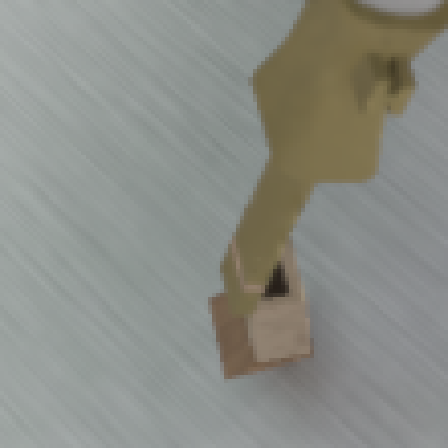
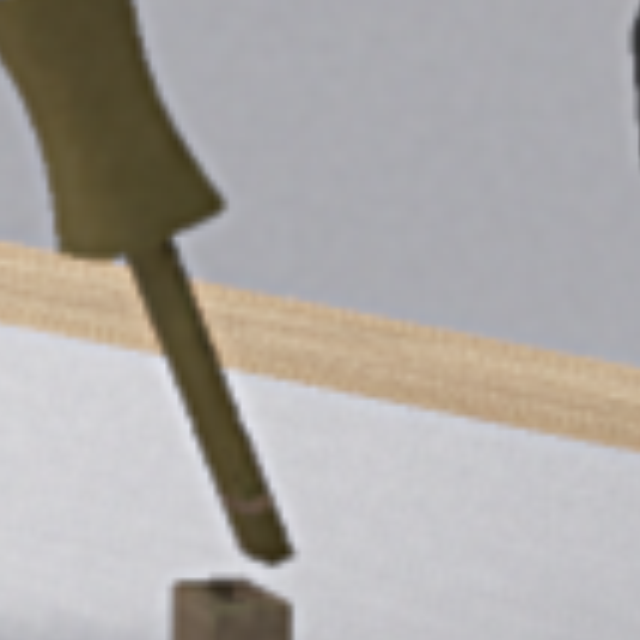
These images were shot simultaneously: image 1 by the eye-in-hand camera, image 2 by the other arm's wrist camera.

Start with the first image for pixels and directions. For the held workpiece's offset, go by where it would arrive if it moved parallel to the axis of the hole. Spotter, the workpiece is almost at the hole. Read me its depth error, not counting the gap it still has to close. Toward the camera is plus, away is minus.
+2.9 mm
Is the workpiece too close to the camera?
Yes.
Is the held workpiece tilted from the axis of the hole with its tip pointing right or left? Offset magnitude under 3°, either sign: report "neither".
Left
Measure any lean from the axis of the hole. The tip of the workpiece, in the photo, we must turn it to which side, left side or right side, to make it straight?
right
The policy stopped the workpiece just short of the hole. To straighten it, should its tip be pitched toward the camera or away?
Its tip should be pitched away from the camera.
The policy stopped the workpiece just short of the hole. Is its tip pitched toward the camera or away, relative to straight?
Its tip is pitched toward the camera.
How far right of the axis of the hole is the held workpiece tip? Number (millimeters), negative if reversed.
-3.1
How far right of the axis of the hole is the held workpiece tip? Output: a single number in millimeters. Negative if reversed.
-3.1
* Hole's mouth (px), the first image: [269, 270]
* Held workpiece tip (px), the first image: [235, 292]
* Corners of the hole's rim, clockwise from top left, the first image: [249, 245], [277, 240], [290, 295], [261, 300]
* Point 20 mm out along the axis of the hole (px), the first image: [256, 114]
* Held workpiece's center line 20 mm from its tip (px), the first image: [309, 131]
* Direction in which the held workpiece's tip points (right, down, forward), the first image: [-0.36, 0.72, 0.59]
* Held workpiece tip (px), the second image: [268, 555]
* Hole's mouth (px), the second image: [230, 589]
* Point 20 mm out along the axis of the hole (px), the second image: [221, 245]
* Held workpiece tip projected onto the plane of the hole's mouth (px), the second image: [269, 577]
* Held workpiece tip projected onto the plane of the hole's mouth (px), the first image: [236, 301]
